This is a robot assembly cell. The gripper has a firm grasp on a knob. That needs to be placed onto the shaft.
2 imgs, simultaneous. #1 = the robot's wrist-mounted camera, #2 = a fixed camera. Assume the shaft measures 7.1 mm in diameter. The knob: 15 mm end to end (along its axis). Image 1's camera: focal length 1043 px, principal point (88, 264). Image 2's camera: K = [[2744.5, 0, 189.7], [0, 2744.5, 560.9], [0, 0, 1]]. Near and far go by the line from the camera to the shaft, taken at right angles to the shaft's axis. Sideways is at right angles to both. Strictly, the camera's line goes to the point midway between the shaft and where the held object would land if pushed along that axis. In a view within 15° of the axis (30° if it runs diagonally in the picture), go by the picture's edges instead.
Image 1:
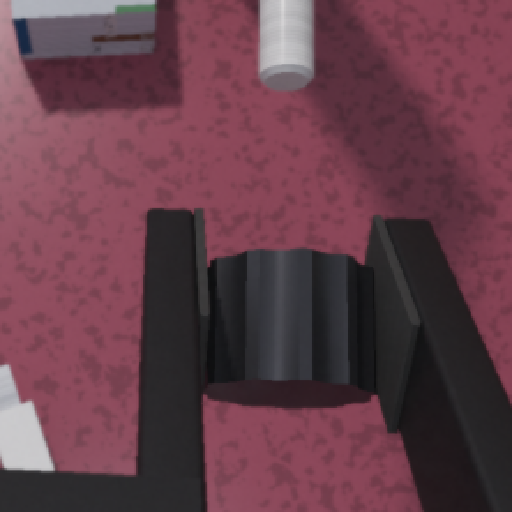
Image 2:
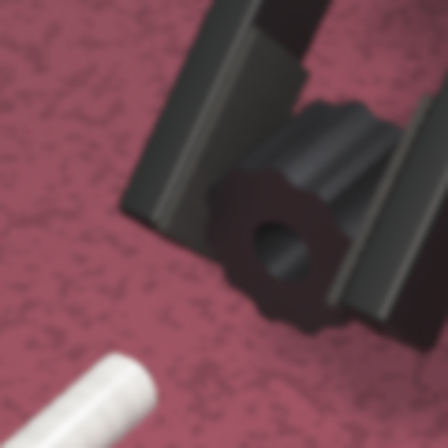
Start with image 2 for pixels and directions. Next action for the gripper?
It's lined up and straight, so push it straight on.
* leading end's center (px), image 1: (285, 273)
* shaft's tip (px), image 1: (286, 81)
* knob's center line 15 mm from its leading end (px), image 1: (285, 394)
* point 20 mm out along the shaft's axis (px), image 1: (286, 228)
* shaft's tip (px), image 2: (132, 381)
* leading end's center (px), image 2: (282, 252)
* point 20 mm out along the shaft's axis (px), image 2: (249, 279)
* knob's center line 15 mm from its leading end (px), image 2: (361, 182)
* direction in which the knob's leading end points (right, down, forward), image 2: [-0.60, 0.57, -0.57]
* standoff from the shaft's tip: 25.8 mm
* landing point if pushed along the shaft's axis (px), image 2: (133, 382)
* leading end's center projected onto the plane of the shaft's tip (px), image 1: (286, 82)
